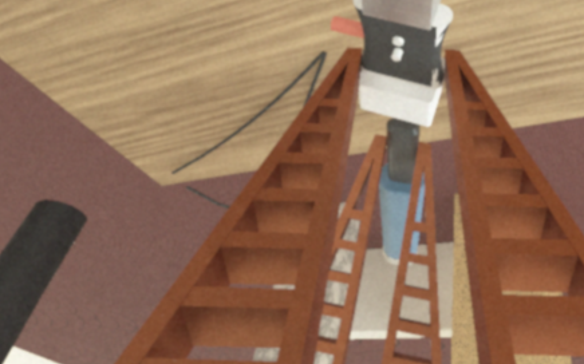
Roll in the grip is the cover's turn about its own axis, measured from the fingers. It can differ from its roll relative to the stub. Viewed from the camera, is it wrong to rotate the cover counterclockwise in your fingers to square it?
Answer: No

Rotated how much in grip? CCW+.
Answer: -16.1°

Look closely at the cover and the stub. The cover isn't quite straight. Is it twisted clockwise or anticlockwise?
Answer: clockwise

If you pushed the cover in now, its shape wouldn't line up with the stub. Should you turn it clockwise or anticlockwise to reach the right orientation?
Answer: Turn it anticlockwise.

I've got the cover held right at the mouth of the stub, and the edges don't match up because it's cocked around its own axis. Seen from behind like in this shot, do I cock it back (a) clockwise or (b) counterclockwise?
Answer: b

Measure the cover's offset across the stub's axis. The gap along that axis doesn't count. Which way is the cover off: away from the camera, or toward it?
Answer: toward

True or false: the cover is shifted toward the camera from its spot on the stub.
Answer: True
